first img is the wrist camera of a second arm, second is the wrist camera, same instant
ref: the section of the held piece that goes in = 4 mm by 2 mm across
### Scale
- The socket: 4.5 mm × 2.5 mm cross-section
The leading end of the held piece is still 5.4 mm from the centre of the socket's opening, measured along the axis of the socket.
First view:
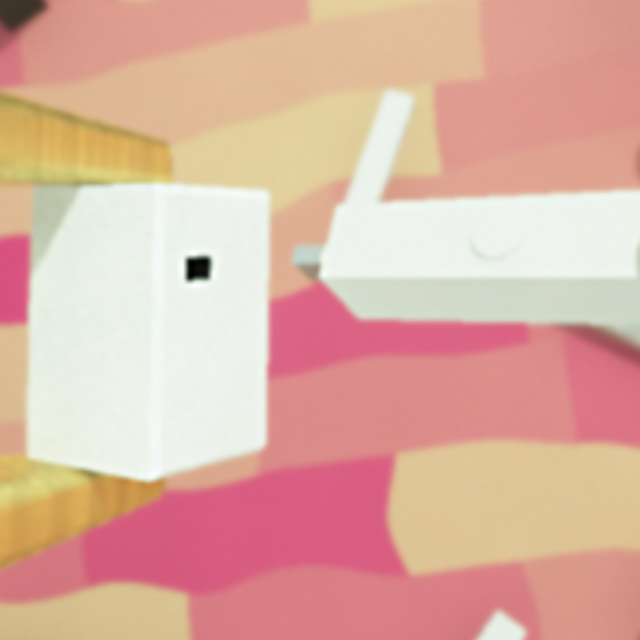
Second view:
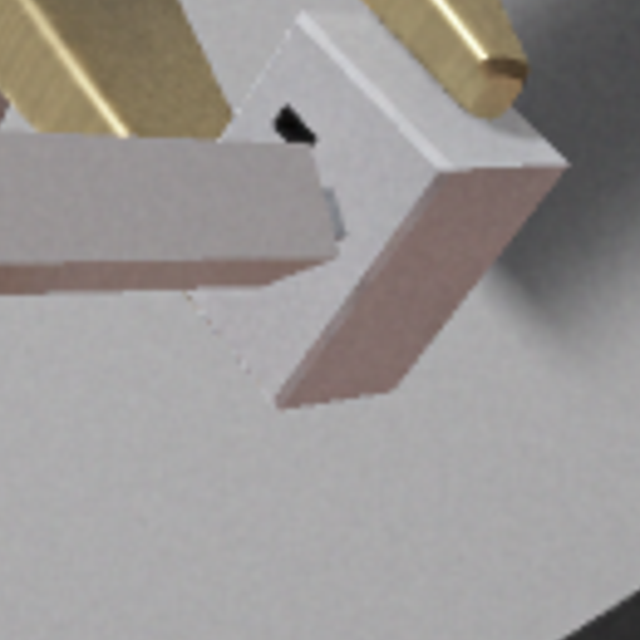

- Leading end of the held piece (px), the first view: (302, 263)
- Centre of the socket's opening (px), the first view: (198, 268)
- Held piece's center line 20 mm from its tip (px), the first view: (496, 261)
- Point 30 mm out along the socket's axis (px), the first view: (508, 282)
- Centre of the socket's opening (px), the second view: (294, 131)
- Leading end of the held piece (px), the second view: (331, 216)
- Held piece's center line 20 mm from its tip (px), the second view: (146, 215)
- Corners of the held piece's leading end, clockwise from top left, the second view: (314, 195), (334, 187), (347, 237), (327, 245)
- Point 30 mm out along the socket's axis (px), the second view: (17, 138)
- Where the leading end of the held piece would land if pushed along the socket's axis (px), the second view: (376, 213)
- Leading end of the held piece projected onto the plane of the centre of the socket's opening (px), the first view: (256, 261)
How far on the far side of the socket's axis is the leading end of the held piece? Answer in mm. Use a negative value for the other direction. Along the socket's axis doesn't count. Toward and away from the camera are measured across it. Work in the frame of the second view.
-7.8
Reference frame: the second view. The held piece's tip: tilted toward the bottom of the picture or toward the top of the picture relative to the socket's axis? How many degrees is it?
3° down
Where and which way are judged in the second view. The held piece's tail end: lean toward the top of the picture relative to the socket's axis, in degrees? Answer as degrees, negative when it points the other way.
3
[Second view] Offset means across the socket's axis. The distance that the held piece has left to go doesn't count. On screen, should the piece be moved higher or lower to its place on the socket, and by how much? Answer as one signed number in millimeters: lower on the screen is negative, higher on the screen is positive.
+6.8 mm
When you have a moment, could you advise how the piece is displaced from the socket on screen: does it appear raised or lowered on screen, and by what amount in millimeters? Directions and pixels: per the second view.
Lowered, 6.8 mm
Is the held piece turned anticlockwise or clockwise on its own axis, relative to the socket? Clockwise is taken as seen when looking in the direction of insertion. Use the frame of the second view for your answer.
Clockwise
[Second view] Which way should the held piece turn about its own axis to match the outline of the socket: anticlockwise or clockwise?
Anticlockwise
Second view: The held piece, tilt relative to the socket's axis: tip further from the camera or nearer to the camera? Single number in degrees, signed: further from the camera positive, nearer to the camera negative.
1
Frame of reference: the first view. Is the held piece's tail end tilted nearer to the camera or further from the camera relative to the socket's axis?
Nearer
